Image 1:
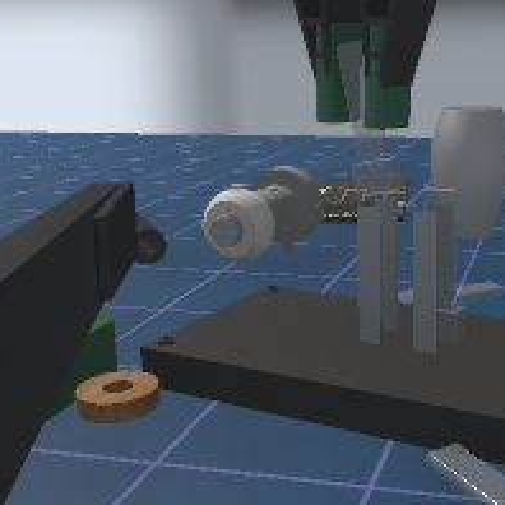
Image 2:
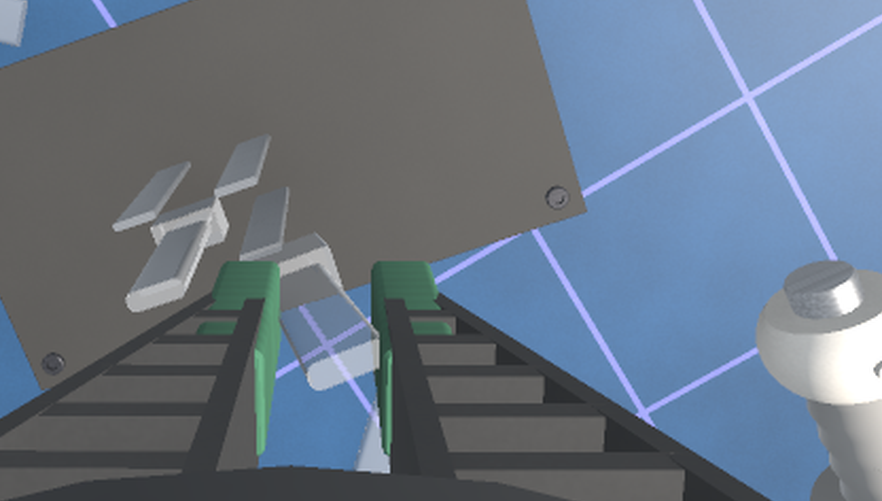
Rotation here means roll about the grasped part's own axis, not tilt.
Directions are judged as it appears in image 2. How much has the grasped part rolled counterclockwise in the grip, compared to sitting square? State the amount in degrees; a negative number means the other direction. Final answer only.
+18

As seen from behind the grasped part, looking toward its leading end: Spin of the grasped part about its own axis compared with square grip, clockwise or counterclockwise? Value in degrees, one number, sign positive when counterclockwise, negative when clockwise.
+18
